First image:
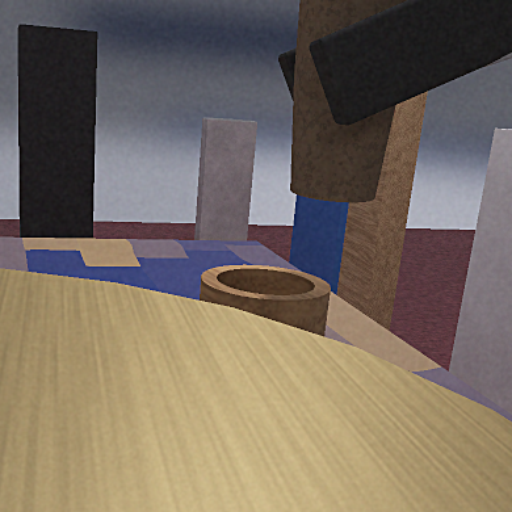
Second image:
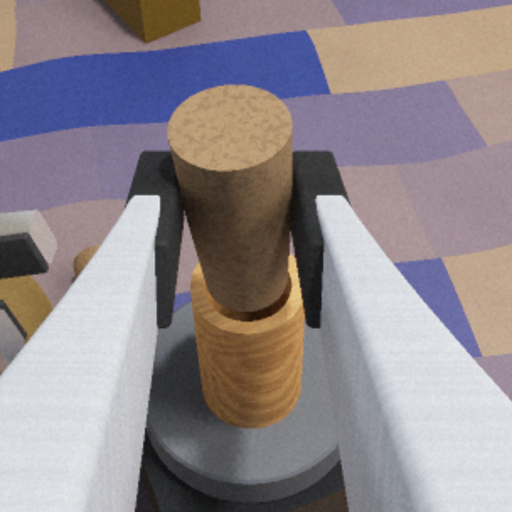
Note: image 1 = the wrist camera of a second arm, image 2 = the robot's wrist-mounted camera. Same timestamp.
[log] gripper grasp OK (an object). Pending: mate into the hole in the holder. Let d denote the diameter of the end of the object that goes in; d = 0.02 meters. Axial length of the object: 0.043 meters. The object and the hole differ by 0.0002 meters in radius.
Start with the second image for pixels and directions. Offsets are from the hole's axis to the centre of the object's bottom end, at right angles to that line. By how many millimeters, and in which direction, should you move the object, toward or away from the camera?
11.8 mm away from the camera
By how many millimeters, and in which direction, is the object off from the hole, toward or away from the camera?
11.8 mm toward the camera
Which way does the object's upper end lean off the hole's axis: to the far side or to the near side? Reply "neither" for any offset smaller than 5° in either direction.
neither
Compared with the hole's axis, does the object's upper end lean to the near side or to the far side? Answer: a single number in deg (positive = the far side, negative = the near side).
1
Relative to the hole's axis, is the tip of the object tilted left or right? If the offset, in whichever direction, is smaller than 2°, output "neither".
Right
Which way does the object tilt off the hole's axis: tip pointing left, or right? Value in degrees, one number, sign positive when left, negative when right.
-3
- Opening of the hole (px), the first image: [265, 281]
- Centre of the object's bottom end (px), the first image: [332, 193]
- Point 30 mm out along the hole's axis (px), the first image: [280, 132]
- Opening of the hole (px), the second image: [247, 284]
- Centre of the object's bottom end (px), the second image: [246, 277]
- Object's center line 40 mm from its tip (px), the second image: [230, 138]
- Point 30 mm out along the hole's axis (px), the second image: [244, 198]
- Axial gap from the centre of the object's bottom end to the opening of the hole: 18.8 mm
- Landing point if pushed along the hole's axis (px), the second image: [248, 327]
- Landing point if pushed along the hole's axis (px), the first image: [320, 283]
